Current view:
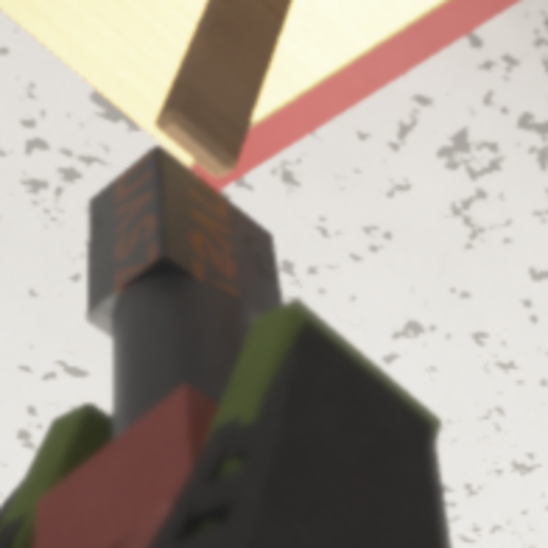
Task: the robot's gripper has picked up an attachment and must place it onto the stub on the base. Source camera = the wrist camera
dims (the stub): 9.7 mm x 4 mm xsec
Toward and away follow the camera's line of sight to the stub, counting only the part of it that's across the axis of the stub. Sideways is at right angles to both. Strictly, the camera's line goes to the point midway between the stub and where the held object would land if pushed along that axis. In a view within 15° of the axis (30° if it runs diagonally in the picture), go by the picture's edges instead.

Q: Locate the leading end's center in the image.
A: [184, 219]
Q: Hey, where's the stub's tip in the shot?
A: [194, 149]
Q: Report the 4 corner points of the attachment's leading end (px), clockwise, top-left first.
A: [84, 201], [157, 141], [276, 235], [208, 290]
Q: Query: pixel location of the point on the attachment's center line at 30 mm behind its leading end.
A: [195, 381]
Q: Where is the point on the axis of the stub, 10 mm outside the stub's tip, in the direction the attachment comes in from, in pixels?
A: [173, 203]
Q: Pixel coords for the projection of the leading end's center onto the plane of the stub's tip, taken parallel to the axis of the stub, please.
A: [206, 159]
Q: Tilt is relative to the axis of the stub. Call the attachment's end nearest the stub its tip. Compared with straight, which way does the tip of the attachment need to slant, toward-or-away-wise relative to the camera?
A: Toward the camera
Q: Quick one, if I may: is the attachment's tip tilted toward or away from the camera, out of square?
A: Away
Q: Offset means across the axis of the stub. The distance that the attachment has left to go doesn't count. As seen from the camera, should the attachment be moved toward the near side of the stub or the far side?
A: near
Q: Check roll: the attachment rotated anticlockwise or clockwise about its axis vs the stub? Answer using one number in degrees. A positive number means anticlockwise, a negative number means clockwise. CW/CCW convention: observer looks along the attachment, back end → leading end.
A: -0.8
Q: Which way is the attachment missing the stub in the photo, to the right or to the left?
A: It's missing it to the right.
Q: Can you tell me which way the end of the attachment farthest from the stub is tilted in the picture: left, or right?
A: Right
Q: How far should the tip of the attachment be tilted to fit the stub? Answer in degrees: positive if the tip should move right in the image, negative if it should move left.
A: +11.1°
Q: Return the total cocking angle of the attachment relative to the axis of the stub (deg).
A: 17.2 deg
